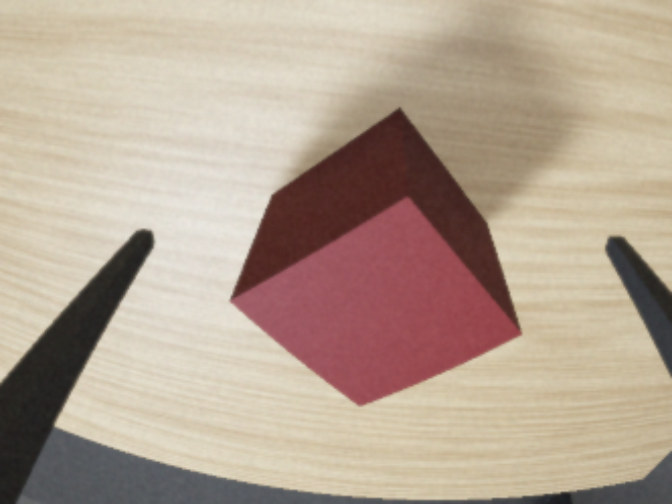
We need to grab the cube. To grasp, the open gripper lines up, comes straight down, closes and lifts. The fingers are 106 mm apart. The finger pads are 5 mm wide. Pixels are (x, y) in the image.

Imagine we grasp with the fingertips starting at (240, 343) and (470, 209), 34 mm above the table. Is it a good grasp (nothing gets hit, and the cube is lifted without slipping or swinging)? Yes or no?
Yes
